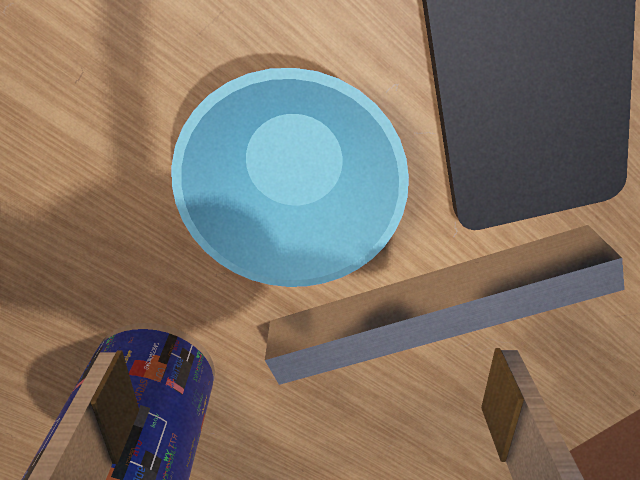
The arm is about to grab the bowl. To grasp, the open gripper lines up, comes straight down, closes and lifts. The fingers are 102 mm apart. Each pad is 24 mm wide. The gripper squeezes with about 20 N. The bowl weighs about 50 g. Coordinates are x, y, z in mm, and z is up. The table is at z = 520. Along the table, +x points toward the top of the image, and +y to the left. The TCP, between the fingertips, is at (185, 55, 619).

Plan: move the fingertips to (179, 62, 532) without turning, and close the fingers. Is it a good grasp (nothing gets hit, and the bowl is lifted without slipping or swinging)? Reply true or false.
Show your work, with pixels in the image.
Open fingertips: (184, 244) and (410, 243)
Their height above the table: 12 mm
Way in: clear.
The fingers overlap it by 22 mm from their tips.
They meet a corner or a slope.
That's too steep for friction to hold.
Answer: false
